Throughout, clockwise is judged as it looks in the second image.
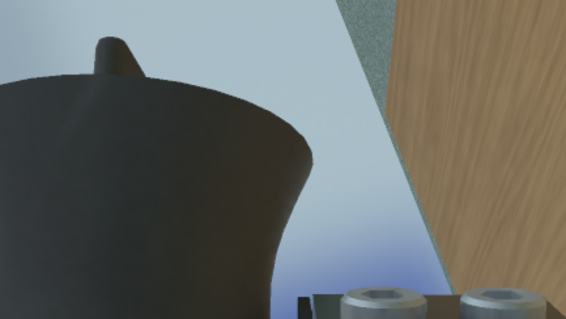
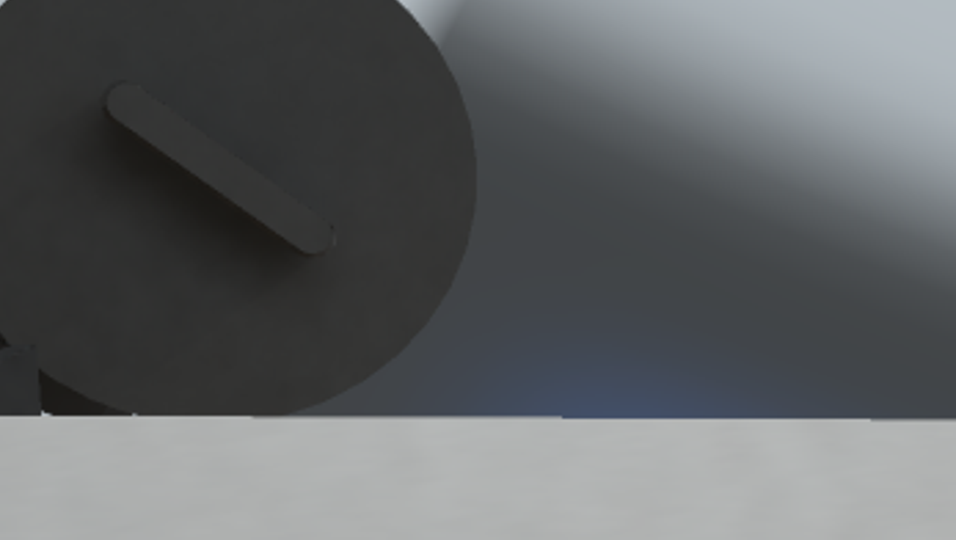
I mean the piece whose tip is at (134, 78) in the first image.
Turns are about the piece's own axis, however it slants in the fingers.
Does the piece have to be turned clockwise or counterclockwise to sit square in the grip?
counterclockwise
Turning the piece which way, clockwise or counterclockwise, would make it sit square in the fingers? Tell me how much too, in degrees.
counterclockwise, 9°
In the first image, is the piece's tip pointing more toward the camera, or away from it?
away
